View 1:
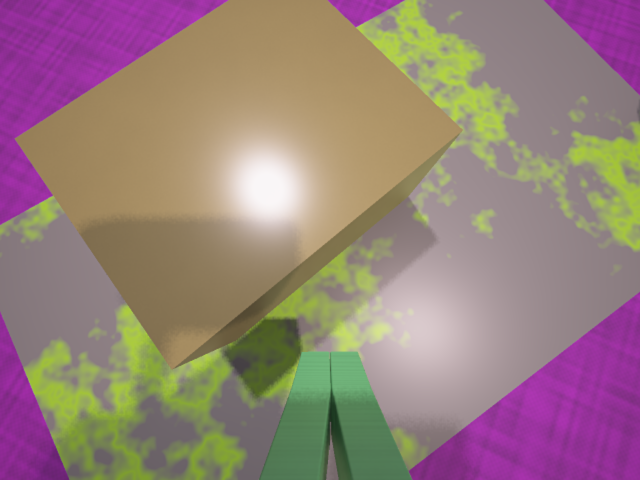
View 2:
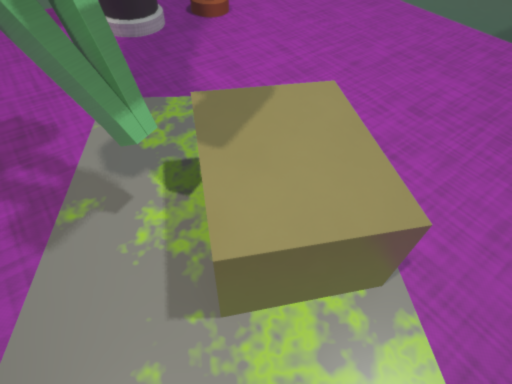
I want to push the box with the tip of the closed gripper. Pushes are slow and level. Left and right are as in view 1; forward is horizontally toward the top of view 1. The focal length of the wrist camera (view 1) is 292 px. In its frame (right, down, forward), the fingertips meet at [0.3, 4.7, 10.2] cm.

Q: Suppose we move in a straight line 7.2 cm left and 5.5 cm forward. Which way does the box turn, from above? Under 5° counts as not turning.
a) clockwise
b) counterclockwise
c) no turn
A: a

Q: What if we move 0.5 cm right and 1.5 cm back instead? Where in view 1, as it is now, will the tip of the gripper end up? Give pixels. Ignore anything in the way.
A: [345, 421]

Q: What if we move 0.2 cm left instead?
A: [323, 375]

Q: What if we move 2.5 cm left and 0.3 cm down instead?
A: [259, 373]

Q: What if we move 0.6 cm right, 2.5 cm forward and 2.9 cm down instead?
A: [339, 300]

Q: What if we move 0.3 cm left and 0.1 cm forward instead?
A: [320, 371]

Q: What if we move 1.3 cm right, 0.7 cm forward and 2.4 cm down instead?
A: [358, 343]

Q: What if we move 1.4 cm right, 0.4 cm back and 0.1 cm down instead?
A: [370, 388]

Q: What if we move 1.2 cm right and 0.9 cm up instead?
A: [367, 381]
